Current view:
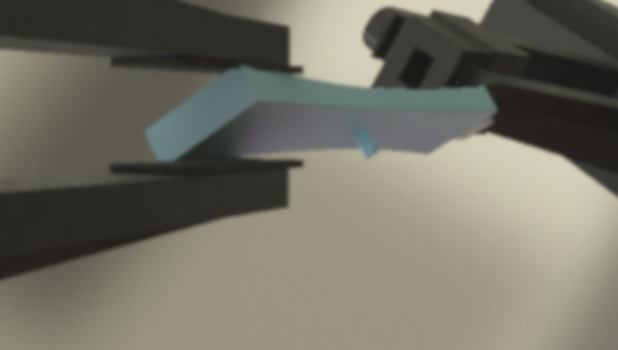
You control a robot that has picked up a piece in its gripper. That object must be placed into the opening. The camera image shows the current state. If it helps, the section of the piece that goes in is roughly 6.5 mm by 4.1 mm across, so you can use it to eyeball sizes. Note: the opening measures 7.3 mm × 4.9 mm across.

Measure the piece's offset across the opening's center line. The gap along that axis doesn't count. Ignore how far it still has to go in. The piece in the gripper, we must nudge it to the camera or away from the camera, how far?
Away from the camera, 12 mm.
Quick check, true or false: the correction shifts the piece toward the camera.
False
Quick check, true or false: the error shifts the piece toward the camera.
True
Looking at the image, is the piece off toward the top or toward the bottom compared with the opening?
It's off toward the bottom of the image.
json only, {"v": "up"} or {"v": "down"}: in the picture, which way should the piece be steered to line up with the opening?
{"v": "up"}
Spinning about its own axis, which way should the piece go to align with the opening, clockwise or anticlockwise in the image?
It should go anticlockwise.
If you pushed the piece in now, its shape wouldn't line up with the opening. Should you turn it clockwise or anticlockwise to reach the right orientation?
Turn it anticlockwise.
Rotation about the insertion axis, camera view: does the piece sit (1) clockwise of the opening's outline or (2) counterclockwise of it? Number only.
1
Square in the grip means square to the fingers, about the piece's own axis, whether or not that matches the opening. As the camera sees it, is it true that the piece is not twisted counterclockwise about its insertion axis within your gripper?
No
